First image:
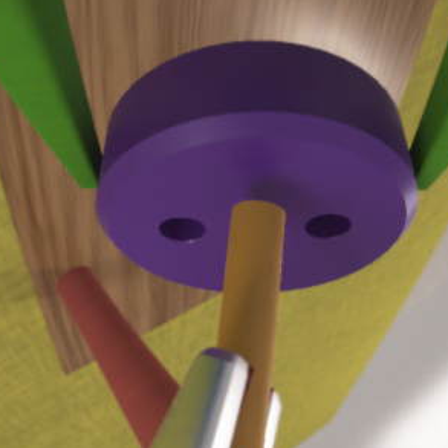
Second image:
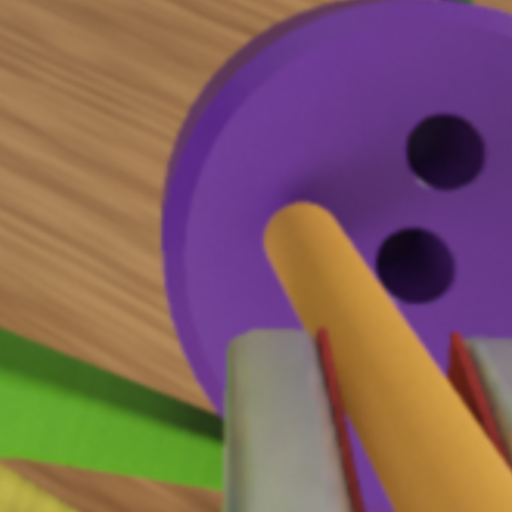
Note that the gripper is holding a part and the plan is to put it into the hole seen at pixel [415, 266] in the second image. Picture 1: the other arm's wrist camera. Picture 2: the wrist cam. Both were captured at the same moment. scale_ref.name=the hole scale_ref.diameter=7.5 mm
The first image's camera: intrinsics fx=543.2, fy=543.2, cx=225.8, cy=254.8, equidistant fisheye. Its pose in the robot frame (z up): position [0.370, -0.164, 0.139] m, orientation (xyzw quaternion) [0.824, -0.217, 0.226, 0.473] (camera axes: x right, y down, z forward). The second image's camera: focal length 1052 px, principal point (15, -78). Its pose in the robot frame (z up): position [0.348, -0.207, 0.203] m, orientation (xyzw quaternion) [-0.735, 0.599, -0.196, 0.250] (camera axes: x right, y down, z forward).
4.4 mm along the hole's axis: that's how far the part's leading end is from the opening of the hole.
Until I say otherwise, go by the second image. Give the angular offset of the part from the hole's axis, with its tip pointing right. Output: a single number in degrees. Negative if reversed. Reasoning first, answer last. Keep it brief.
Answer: Tip at (301, 239)
30 mm back along its center line: (410, 423)
If it were straight, that would be at (364, 358)
The difference has a component of 46.8 px right
At about 15.5 px/mm, that's 46.8 / 15.5 = 3.0 mm
Its tail end leans asin(3.0 / 30) = 6° that way, so its tip points left
=> -6

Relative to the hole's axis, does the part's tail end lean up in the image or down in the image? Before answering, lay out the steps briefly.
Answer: Tip at (301, 239)
30 mm back along its center line: (410, 423)
If it were straight, that would be at (364, 358)
The difference has a component of 65.4 px down in the image
At about 15.14 px/mm, that's 65.4 / 15.14 = 4.3 mm
Its tail end leans asin(4.3 / 30) = 8° that way, so its tip points up in the image
=> Down

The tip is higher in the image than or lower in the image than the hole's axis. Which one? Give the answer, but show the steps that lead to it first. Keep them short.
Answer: Tip at (301, 239), hole at (415, 266)
Gap along the axis ≈ 4.4 mm
Pushed straight in, it lands at (295, 228)
Its miss has a component of 34.7 px up in the image
Scale that way ≈ 10.23 px/mm
Offset = 34.7 / 10.23 = 3.4 mm
=> Higher

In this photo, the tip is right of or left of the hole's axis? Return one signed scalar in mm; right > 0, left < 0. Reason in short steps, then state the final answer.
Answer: Tip at (301, 239), hole at (415, 266)
Gap along the axis ≈ 4.4 mm
Pushed straight in, it lands at (295, 228)
Its miss has a component of 119.4 px left
Scale that way ≈ 10.48 px/mm
Offset = 119.4 / 10.48 = 11.4 mm
=> -11.4

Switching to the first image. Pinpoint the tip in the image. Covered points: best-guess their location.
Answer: (258, 212)

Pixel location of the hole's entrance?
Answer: (255, 228)

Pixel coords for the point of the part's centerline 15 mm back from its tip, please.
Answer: (248, 321)

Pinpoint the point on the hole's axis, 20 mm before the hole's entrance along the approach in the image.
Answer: (258, 350)

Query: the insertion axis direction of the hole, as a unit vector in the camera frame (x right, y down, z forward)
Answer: [0.00, -0.89, 0.46]

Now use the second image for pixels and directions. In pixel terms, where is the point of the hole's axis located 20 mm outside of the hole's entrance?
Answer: (478, 340)

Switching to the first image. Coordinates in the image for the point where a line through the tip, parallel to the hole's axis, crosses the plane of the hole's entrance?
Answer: (257, 185)

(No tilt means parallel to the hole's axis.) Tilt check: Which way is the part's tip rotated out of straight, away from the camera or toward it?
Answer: The tip is rotated 8° toward the camera.

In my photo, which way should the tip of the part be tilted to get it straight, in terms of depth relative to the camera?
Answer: Away from the camera
